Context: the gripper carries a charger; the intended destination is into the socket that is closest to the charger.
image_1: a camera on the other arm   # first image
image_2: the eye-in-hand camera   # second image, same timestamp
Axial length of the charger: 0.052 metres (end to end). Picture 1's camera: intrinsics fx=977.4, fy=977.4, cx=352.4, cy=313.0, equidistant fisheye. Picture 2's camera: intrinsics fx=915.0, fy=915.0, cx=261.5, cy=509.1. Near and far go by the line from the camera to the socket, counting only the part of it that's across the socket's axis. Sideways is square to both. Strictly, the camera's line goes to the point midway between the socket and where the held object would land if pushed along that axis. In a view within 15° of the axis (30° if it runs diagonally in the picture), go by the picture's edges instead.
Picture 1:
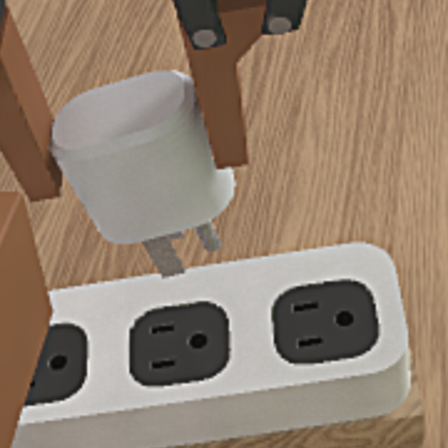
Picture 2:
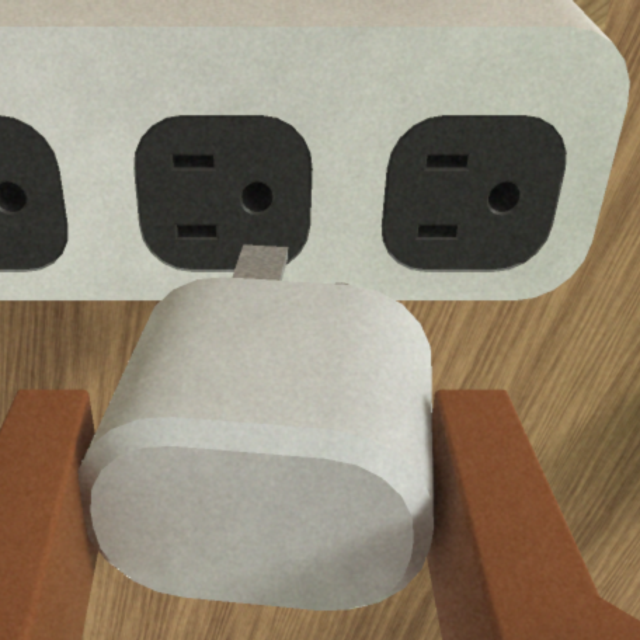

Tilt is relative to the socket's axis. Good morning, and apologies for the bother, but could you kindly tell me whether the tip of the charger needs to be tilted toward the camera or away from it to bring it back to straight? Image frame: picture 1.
Away

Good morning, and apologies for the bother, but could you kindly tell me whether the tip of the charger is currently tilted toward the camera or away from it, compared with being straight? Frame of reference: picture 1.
Toward

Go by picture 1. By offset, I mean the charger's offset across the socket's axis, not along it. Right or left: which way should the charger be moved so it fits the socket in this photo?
left

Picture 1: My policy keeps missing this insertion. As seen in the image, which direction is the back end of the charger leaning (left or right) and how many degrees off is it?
Left, 7 degrees

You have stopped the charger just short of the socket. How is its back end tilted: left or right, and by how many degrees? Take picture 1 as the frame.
Left, 7°
